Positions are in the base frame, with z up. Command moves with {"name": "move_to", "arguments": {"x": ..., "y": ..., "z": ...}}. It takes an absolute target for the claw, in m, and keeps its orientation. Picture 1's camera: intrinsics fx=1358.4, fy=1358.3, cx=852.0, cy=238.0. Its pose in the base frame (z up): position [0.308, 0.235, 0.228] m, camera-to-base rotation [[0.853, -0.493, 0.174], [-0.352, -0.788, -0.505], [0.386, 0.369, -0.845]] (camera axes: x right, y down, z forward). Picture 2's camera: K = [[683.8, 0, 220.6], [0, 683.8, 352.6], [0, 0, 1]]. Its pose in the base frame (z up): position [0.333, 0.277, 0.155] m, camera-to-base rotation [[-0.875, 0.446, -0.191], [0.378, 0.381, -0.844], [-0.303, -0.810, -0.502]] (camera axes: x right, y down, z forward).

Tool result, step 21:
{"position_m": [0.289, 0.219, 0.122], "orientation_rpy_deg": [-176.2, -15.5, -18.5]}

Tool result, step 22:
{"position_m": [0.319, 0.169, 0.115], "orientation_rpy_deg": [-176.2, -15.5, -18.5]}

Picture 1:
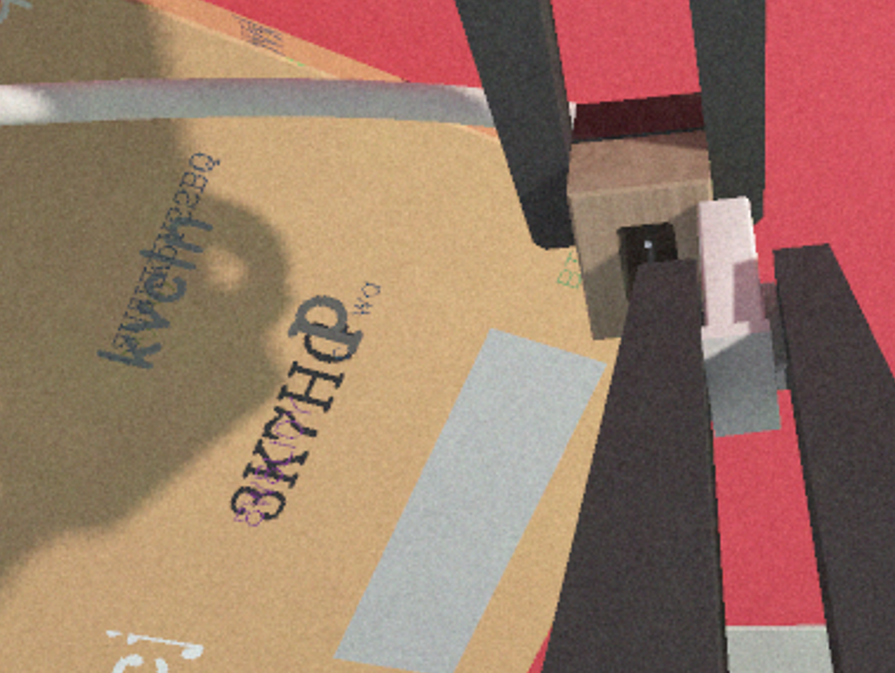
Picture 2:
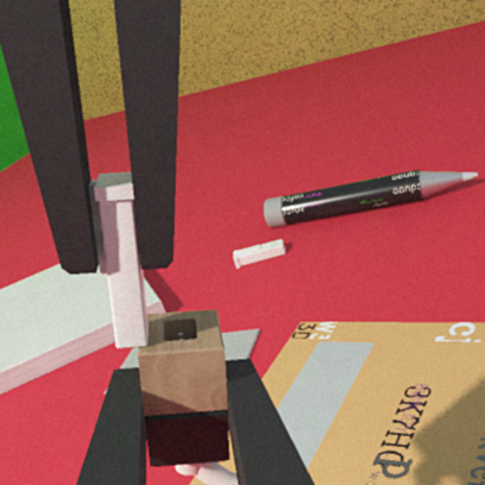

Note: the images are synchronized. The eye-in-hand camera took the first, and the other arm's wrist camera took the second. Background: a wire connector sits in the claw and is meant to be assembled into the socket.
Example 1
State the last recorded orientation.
[-176.2, -15.5, -18.5]

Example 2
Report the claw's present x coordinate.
0.319

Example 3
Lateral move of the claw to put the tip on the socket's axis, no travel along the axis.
{"name": "move_to", "arguments": {"x": 0.311, "y": 0.169, "z": 0.113}}

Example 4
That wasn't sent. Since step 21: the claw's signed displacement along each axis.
[0.030, -0.050, -0.007]
